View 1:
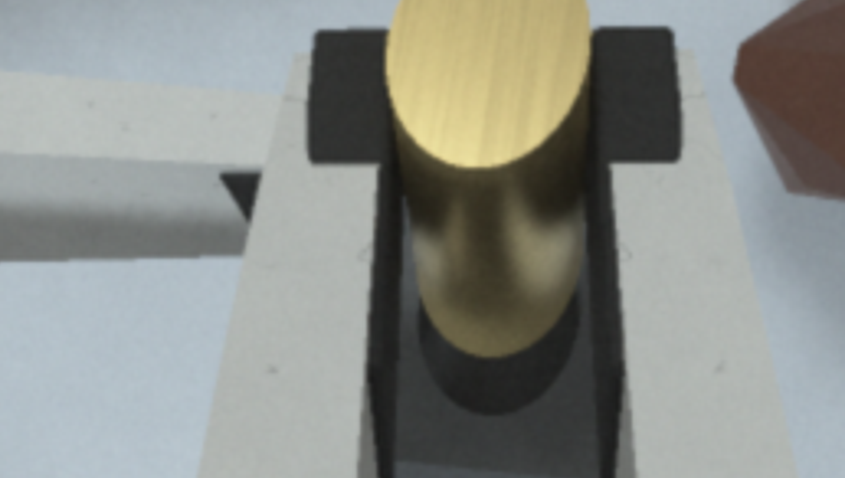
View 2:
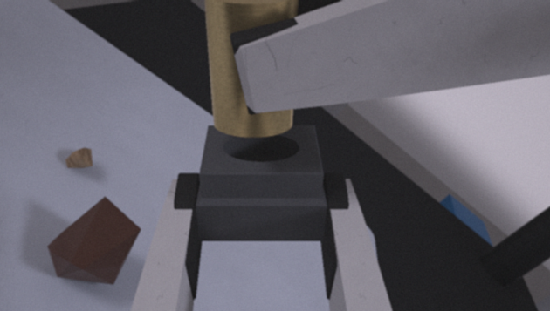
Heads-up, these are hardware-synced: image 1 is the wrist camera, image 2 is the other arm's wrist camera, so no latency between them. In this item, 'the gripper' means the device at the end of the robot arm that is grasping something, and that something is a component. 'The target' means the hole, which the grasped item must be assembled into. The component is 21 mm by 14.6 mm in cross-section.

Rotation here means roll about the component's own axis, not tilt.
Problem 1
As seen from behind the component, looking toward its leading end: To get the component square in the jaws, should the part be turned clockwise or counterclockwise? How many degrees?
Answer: counterclockwise, 8°

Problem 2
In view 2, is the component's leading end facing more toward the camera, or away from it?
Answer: away

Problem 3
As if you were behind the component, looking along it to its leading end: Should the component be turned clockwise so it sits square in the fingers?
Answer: no
